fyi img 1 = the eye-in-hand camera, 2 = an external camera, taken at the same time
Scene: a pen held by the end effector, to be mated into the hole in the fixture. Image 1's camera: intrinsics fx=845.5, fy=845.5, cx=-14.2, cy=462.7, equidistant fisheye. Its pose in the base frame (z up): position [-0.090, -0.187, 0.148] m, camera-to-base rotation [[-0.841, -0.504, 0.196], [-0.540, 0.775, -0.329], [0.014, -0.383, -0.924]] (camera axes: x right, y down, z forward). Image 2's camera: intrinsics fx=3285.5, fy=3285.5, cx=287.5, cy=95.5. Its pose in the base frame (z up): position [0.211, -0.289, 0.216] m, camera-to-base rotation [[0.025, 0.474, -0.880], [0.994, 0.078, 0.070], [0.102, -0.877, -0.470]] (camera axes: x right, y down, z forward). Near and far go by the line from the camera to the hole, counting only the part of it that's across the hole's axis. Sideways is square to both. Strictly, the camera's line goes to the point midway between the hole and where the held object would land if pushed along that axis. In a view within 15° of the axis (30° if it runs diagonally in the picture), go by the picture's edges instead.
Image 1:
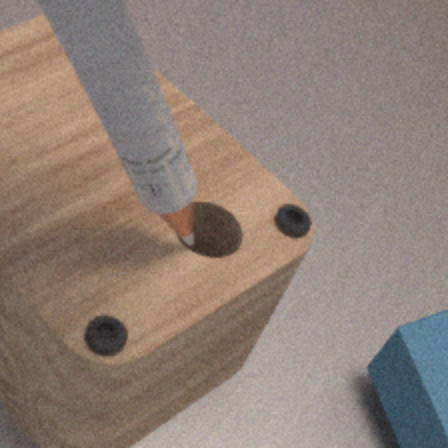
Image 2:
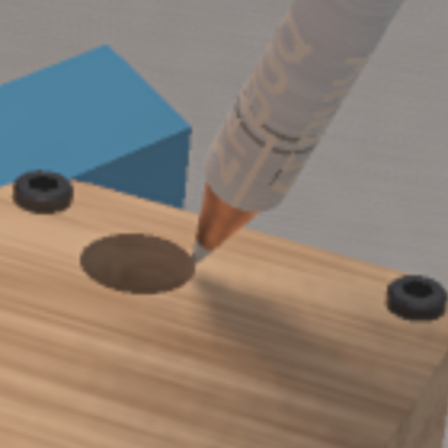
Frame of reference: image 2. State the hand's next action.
Swing the pen's upper end 15.7 degrees to the left and 20.6 degrees away from the viewer, pivoting on its lower end. Move the pen 5.9 mm to the left. Then slide it straight in.
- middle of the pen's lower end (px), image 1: [190, 242]
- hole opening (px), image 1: [208, 229]
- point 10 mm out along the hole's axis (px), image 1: [222, 189]
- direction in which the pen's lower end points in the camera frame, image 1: [0.42, 0.32, 0.85]
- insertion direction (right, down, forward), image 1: [-0.01, 0.38, 0.92]
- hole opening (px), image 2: [137, 263]
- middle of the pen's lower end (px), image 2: [195, 259]
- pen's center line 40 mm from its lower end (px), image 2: [340, 14]
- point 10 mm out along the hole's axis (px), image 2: [145, 178]
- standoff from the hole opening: 1.6 mm
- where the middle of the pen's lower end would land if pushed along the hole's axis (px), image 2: [194, 273]
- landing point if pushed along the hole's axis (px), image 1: [188, 248]

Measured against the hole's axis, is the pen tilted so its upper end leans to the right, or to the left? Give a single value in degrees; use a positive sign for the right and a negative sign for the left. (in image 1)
-22.8

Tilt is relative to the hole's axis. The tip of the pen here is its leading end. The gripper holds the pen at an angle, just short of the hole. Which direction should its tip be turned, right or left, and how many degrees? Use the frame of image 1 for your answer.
Left, 22.8 degrees
